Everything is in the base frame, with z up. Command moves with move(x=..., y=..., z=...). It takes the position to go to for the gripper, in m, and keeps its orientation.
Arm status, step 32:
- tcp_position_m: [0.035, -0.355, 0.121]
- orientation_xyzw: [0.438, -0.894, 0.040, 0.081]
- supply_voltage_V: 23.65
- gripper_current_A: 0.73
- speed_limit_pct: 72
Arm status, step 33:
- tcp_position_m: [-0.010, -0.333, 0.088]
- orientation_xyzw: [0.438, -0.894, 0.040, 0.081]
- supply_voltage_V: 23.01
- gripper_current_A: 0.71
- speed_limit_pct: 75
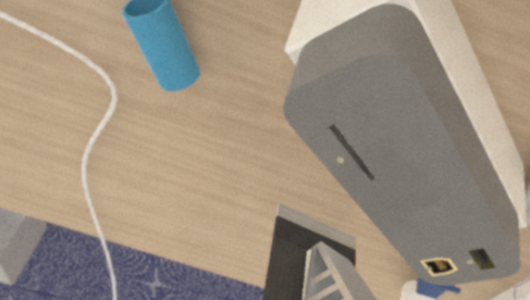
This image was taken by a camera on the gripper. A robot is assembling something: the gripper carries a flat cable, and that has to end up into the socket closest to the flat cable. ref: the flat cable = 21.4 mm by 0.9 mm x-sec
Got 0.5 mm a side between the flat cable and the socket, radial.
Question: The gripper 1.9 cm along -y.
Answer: move(x=-0.010, y=-0.352, z=0.088)
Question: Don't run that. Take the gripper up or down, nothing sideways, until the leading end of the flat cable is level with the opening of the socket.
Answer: move(x=-0.010, y=-0.333, z=0.063)
